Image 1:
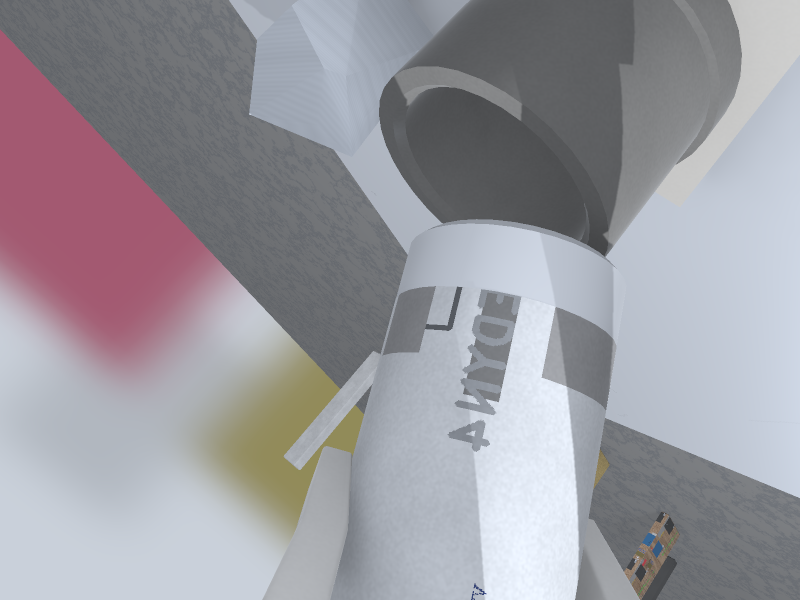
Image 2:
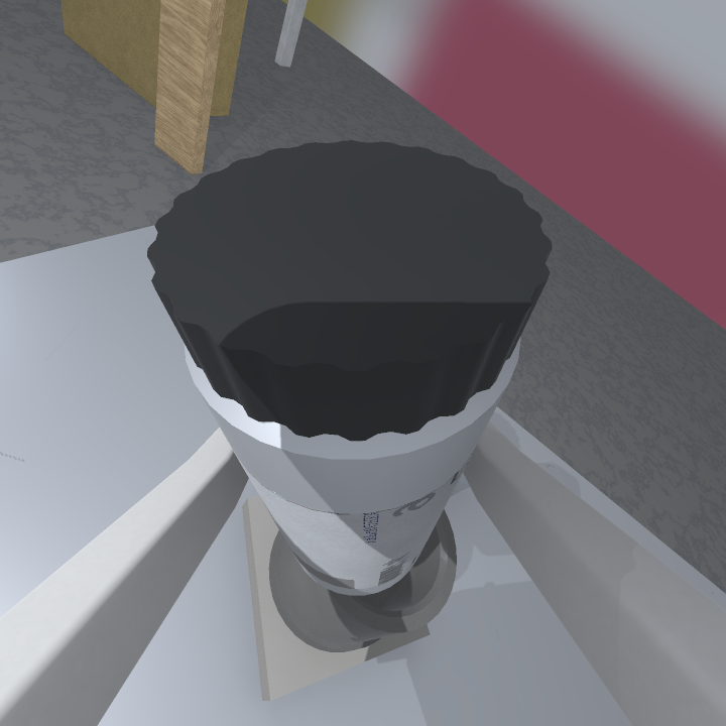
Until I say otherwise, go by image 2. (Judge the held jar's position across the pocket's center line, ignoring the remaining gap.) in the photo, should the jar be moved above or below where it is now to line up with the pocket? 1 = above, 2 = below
2

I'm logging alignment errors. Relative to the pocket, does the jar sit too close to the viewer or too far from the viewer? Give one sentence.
It sits too close to the viewer.

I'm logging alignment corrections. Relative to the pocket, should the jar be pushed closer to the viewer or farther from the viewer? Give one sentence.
It should be pushed farther from the viewer.

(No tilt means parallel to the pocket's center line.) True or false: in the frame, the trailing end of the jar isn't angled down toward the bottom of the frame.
True

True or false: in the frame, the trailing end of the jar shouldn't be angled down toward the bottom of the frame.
False

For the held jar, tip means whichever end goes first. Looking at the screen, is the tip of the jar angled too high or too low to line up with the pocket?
Too low

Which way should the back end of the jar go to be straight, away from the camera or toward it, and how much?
Away from the camera, 22 degrees.

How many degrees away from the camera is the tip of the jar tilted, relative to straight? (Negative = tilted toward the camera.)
22°
